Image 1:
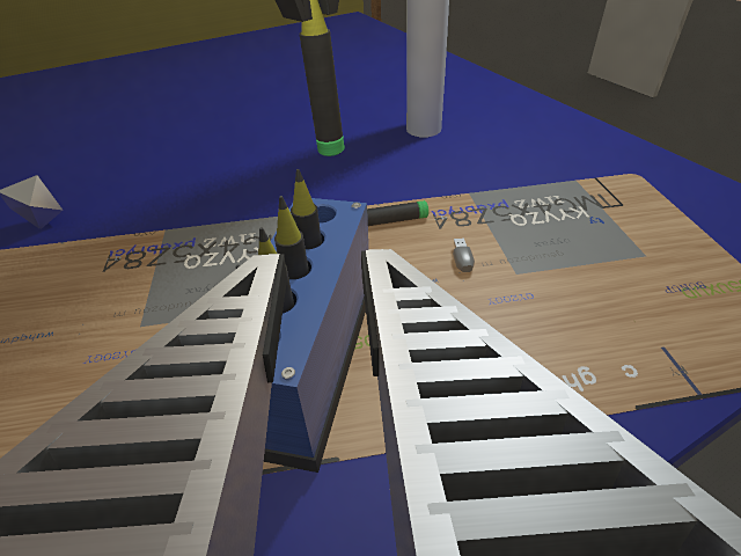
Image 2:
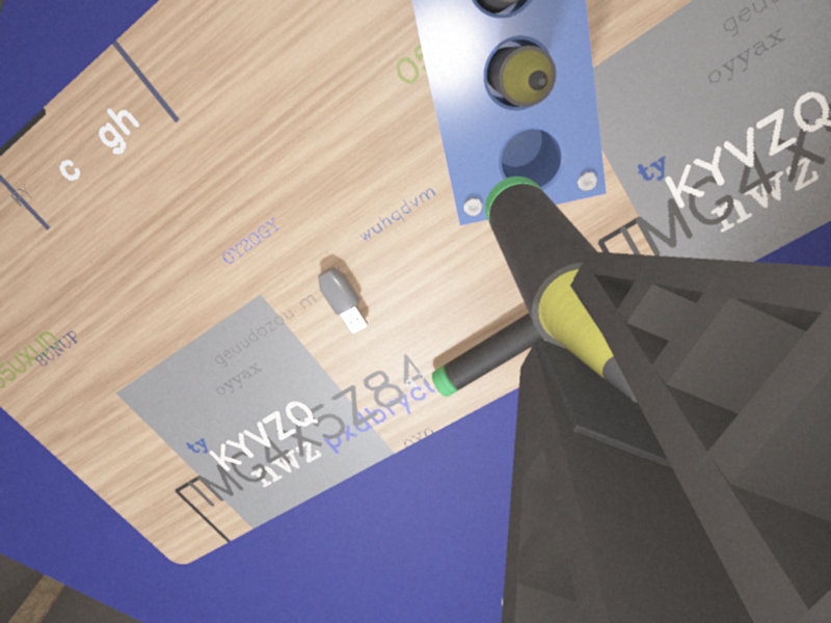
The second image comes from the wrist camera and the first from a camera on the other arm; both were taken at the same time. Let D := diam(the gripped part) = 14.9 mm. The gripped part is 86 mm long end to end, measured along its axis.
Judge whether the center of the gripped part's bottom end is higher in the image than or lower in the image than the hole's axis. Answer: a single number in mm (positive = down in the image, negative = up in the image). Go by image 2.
3.9

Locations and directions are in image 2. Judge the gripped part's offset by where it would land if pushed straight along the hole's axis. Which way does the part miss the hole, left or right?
left

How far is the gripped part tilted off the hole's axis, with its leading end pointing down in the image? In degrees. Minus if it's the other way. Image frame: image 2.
-0.8

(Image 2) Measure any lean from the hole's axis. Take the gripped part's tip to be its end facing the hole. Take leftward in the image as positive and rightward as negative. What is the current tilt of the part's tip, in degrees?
3.3°
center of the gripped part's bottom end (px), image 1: [331, 150]
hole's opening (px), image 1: [320, 213]
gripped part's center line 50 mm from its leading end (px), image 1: [318, 56]
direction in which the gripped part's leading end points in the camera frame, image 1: [0.08, 0.76, 0.65]
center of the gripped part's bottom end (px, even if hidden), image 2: [514, 205]
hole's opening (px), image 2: [531, 160]
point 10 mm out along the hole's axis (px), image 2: [536, 166]
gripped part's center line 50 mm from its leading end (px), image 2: [563, 281]
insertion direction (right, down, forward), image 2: [0.06, -0.41, 0.91]
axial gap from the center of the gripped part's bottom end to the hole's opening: 42.5 mm
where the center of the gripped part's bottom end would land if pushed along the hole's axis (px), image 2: [499, 172]
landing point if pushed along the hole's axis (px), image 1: [337, 213]
